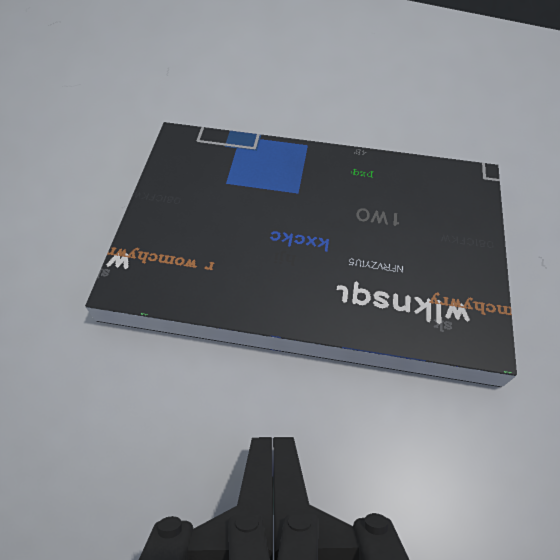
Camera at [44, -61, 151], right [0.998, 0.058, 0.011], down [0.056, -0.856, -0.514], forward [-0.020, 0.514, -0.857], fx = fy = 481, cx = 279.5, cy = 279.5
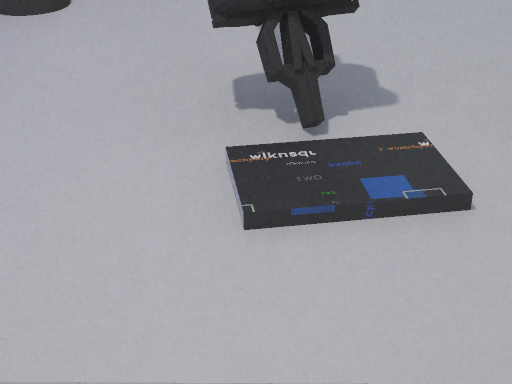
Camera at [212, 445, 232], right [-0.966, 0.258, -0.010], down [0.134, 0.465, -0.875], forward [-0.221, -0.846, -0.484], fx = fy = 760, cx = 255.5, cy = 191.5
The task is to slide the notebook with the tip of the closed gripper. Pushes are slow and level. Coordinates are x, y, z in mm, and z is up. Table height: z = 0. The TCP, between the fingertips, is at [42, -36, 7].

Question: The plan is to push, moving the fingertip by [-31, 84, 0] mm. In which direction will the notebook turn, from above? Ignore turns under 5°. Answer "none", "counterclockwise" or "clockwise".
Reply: clockwise

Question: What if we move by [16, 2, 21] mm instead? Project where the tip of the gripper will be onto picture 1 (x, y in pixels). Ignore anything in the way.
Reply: [337, 445]
